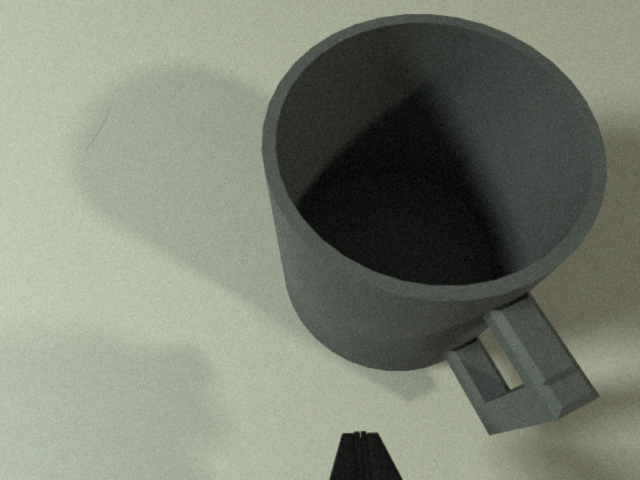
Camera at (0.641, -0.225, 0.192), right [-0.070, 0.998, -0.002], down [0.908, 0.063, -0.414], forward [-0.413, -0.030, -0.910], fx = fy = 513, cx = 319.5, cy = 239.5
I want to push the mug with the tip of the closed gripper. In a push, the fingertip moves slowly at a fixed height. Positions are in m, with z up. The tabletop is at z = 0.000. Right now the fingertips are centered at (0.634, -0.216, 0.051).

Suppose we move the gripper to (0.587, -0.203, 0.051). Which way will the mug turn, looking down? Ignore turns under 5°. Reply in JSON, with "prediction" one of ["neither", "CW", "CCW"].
{"prediction": "neither"}

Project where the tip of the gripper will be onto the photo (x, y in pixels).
(410, 276)

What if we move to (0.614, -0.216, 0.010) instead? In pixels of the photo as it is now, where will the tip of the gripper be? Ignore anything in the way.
(353, 390)

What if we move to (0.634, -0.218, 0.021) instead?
(347, 451)

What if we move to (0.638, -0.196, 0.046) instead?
(432, 470)

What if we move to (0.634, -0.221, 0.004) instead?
(335, 452)
